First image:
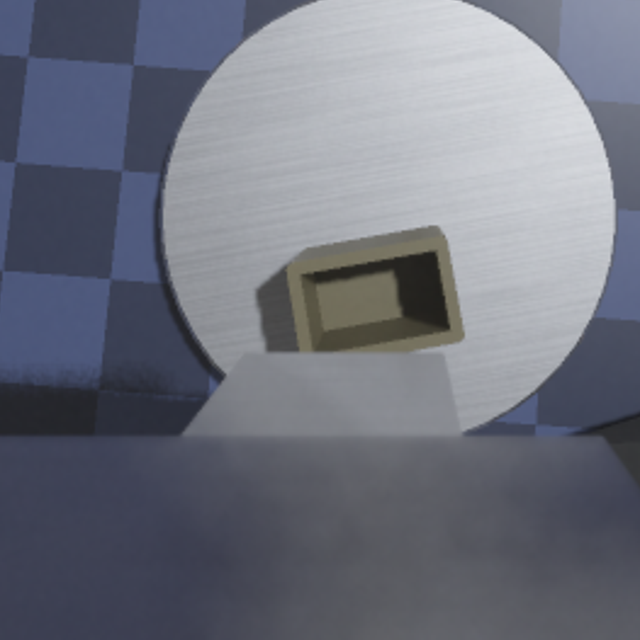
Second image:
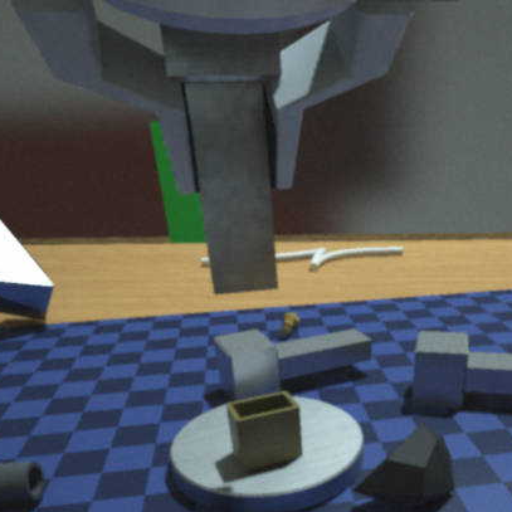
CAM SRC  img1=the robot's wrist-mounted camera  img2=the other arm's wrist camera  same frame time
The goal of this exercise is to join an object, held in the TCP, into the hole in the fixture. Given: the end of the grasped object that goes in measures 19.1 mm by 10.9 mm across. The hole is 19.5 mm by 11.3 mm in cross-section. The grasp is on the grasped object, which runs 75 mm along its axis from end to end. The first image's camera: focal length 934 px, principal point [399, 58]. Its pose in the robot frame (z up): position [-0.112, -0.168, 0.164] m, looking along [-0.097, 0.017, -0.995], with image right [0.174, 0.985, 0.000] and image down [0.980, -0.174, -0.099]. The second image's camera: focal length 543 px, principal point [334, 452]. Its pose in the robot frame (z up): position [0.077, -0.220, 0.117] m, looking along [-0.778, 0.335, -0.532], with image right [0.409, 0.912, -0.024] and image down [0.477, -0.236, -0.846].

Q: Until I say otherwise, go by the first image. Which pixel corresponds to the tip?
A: [343, 411]
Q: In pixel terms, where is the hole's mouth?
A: [375, 302]
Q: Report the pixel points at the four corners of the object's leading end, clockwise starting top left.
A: [244, 353], [444, 353], [444, 471], [242, 471]
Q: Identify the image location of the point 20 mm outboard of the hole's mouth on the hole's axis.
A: [371, 329]
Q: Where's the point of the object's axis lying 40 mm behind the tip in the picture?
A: [298, 625]
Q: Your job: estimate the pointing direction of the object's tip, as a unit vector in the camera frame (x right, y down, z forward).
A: [0.00, 0.10, 1.00]
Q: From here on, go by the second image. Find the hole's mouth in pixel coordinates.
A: [262, 405]
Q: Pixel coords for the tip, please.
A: [244, 287]
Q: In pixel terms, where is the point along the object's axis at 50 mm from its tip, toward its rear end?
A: [223, 92]
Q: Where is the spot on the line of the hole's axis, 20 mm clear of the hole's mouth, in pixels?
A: [256, 352]
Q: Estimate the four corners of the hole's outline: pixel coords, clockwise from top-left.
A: [231, 404], [283, 393], [293, 406], [240, 417]
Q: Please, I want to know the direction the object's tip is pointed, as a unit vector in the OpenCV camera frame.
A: [0.02, 0.85, 0.53]
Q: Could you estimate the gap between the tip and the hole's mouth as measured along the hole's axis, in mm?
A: 42.6 mm
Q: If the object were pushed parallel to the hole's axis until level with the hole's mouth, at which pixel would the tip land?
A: [258, 410]
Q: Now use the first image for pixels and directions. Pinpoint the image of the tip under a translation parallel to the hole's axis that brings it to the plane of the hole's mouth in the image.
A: [361, 327]
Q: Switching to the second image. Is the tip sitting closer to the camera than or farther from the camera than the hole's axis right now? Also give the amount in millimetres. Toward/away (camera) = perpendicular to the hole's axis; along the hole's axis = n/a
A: closer, 3.5 mm
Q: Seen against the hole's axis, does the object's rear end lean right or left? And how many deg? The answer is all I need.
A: 0°
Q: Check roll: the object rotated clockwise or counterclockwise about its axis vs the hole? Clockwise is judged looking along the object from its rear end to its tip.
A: clockwise
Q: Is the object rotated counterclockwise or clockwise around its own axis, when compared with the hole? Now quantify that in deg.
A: clockwise, 10°
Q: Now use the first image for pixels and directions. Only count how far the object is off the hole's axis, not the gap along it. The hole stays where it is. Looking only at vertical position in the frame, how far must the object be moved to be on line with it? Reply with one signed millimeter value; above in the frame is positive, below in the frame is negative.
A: +3.4 mm
